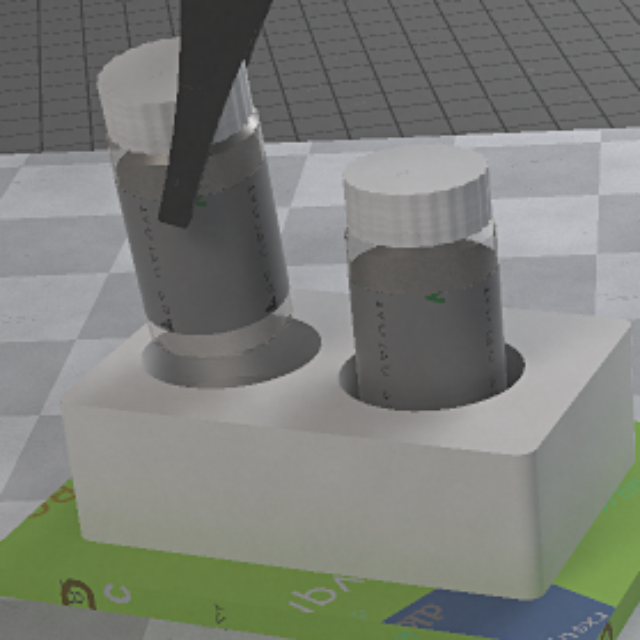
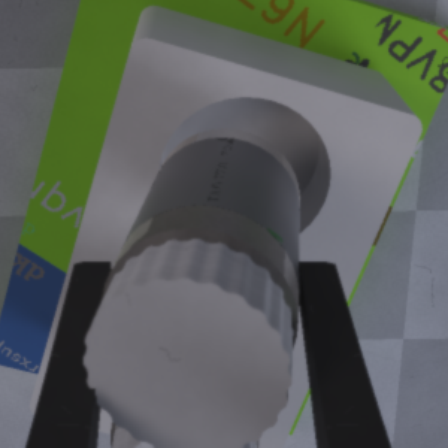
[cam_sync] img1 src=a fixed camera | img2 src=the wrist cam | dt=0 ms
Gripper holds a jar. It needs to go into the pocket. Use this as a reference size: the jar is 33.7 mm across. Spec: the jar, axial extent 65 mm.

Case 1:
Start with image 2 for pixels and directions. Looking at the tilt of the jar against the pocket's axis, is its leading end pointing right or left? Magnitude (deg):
right, 8°
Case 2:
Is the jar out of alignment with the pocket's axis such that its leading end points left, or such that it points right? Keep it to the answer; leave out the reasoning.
right
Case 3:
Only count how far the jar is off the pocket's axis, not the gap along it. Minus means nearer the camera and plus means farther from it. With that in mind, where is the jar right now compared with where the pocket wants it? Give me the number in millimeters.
-0.9 mm
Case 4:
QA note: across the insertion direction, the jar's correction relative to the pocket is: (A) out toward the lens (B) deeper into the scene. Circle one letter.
B
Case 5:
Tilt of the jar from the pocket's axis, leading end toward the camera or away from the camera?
away
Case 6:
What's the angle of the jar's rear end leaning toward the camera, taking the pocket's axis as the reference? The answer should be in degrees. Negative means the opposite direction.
3
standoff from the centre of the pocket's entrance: 8.5 mm
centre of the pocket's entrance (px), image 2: (244, 178)
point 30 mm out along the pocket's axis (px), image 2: (254, 241)
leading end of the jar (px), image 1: (222, 324)
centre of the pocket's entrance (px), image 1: (231, 349)
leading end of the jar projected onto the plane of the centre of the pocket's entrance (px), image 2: (226, 177)
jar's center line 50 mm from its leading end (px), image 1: (183, 130)
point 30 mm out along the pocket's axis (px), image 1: (216, 229)
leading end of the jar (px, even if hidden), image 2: (227, 192)
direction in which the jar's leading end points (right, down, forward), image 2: [0.15, -0.30, 0.94]
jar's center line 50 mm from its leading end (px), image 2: (198, 315)
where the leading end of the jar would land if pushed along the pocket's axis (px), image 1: (227, 357)
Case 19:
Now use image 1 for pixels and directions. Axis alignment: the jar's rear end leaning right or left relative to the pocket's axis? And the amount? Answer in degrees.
left, 4°
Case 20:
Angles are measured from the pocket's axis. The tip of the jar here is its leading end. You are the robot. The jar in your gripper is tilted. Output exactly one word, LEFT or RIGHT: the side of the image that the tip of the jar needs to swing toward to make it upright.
LEFT
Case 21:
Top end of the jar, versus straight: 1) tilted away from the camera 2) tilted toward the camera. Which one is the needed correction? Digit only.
1
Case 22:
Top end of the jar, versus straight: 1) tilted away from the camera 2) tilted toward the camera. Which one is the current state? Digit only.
2
